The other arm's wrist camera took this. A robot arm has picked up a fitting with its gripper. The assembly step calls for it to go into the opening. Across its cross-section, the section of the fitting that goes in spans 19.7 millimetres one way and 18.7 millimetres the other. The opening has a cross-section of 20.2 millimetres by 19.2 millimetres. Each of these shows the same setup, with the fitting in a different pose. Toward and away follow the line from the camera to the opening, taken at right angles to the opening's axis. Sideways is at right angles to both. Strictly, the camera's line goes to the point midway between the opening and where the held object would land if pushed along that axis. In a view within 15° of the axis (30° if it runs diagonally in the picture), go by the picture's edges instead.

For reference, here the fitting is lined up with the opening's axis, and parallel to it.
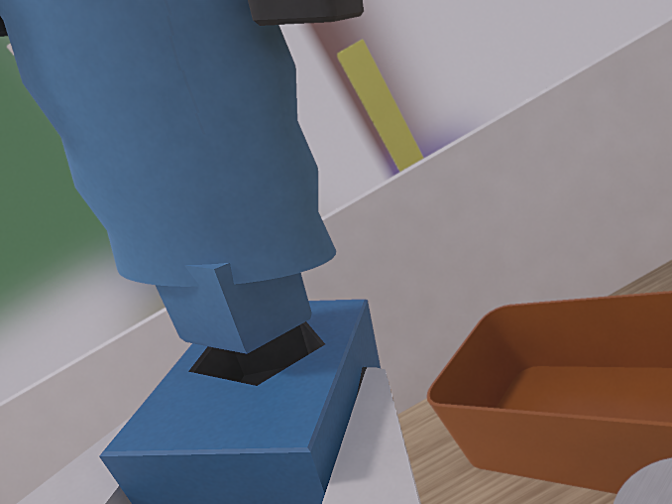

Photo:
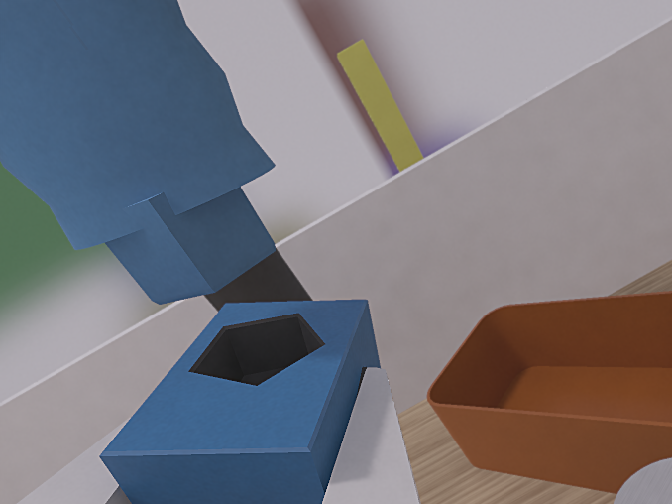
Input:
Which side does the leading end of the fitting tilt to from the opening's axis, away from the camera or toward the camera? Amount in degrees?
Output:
8.5° toward

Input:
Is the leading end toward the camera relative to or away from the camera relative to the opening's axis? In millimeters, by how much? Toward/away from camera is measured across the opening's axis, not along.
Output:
3.6 mm away

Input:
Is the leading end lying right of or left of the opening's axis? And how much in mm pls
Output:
1.8 mm left
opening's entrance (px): [259, 346]

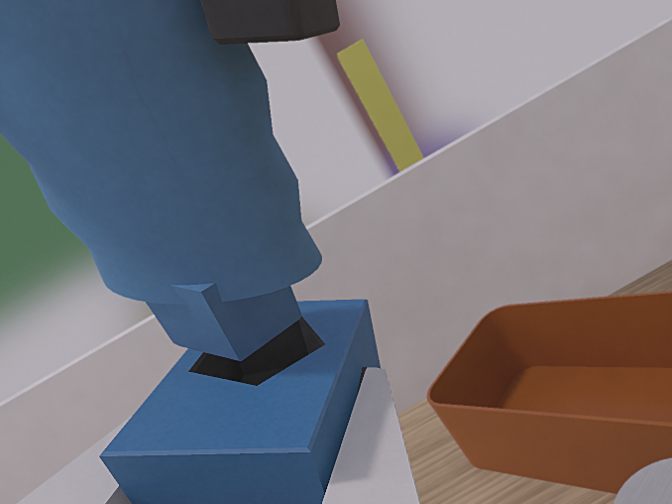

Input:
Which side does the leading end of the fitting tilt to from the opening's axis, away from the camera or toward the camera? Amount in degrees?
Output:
9.5° away

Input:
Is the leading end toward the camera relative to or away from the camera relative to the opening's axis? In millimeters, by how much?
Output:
1.7 mm away

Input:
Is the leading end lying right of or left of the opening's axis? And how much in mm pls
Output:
1.3 mm left
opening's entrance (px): [259, 346]

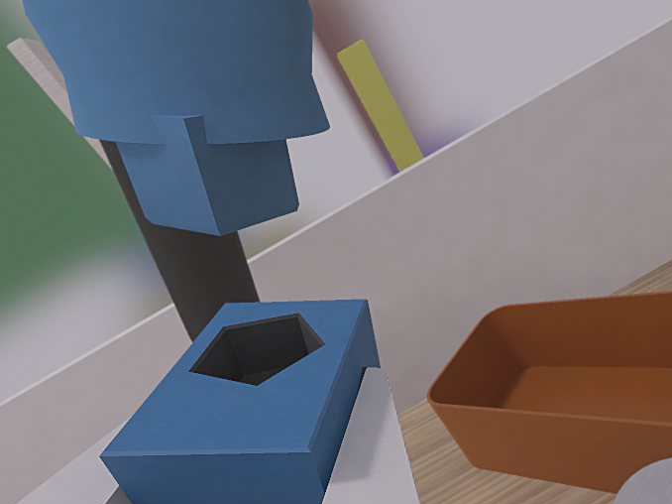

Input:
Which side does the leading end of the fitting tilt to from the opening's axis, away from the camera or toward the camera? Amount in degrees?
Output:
1.5° away

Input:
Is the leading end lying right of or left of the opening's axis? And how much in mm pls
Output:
2.3 mm right
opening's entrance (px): [259, 346]

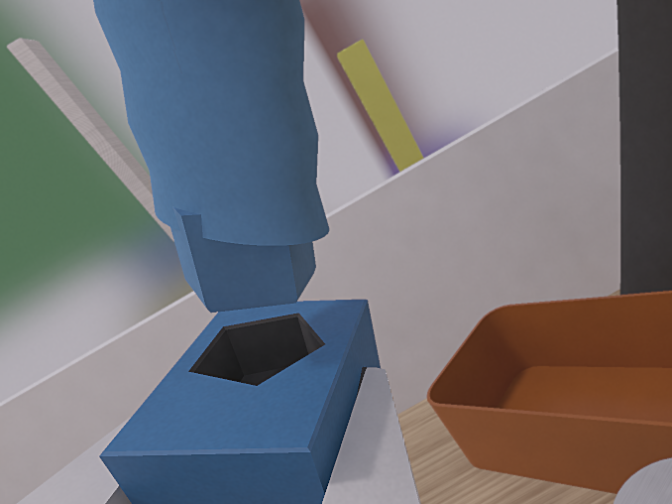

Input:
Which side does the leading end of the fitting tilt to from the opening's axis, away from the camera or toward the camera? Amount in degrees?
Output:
1.8° toward

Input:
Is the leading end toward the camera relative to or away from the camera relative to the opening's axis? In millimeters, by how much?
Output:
0.1 mm away

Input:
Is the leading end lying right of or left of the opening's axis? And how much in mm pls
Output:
2.2 mm right
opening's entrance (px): [259, 346]

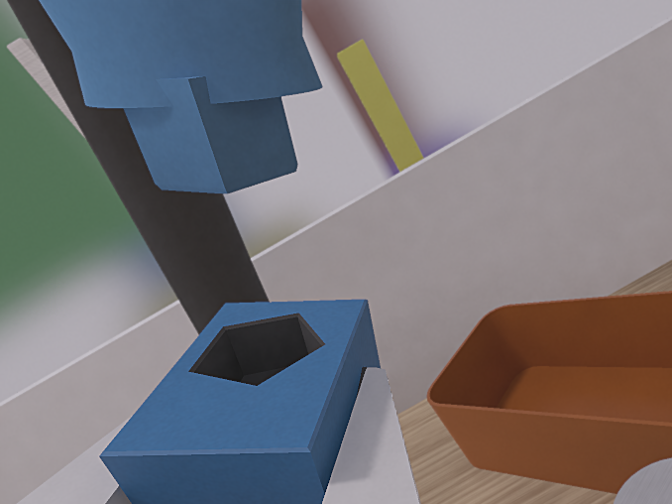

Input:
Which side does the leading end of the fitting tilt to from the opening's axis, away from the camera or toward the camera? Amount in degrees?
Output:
0.2° toward

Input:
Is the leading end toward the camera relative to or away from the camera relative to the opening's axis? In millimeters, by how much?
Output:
7.1 mm away

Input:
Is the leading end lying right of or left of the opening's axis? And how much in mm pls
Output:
4.3 mm right
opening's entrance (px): [259, 346]

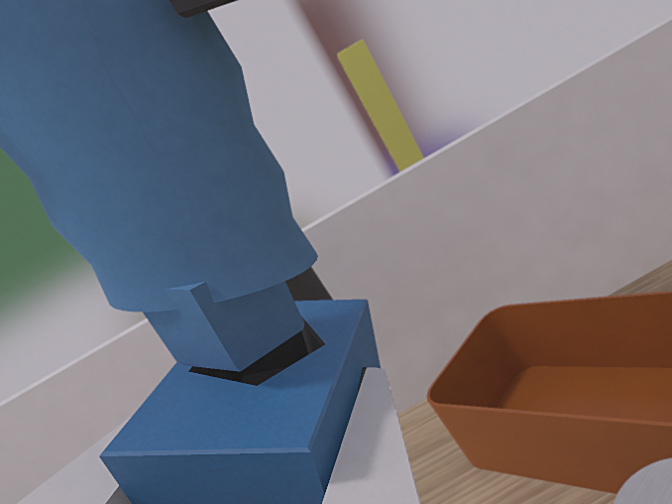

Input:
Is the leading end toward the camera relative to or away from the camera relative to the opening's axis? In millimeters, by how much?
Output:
2.2 mm toward

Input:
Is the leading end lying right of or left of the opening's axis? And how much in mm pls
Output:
1.4 mm left
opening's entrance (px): [259, 346]

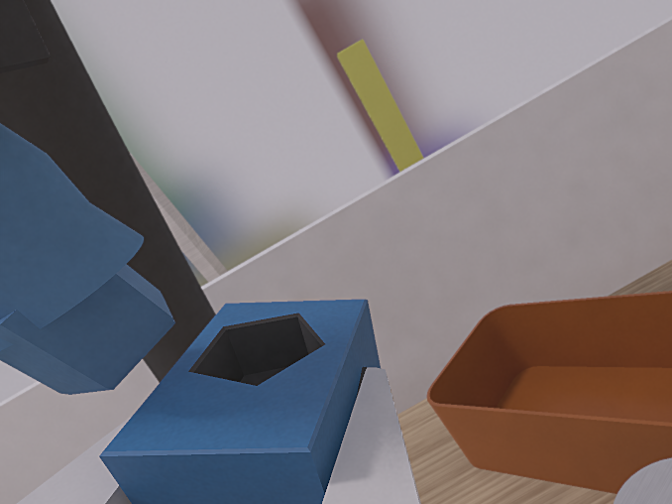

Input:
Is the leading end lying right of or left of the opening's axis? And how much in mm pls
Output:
17.2 mm left
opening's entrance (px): [259, 346]
